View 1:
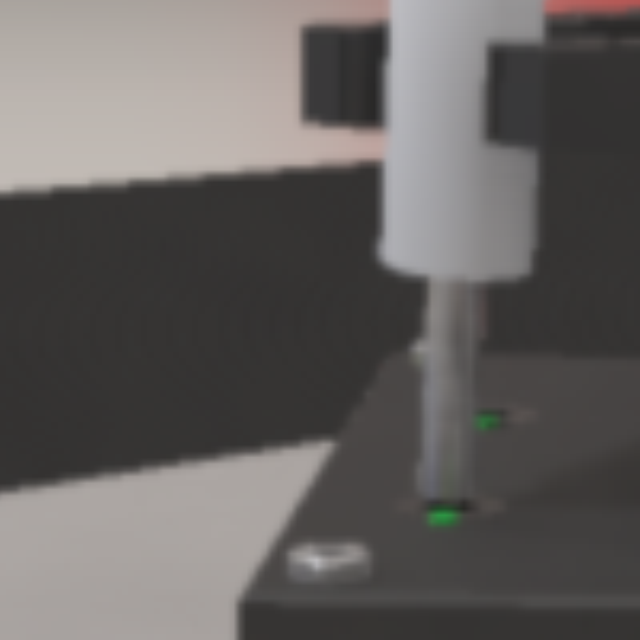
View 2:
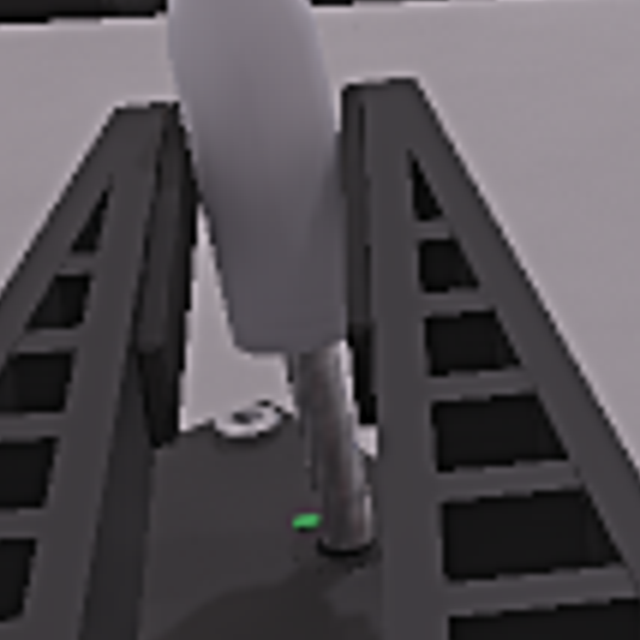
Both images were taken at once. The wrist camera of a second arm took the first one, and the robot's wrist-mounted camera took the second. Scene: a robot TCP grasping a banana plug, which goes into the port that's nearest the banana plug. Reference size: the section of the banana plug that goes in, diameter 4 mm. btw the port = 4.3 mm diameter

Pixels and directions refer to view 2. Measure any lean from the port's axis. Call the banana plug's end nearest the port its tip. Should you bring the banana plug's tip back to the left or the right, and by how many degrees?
The left, 5°

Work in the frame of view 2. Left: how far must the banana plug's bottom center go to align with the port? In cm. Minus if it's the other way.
0.1

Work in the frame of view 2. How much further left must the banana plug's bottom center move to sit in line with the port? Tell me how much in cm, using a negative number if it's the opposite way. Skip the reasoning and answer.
0.1

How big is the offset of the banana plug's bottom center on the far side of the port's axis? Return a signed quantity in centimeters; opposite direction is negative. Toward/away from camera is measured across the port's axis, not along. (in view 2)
0.0

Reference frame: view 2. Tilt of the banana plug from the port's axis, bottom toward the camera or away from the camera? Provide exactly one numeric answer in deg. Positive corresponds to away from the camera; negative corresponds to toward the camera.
-1
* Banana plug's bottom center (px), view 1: (446, 501)
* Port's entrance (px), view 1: (449, 506)
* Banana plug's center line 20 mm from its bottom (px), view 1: (458, 235)
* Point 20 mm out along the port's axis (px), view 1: (445, 236)
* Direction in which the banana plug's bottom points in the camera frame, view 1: [-0.11, 0.94, 0.33]
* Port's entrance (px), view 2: (343, 545)
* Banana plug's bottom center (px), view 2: (351, 544)
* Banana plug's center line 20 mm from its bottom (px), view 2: (299, 300)
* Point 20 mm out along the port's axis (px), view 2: (315, 301)
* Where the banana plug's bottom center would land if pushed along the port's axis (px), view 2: (352, 547)
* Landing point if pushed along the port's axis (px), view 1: (446, 504)

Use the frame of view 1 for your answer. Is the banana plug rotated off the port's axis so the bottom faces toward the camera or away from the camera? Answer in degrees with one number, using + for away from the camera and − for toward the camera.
4
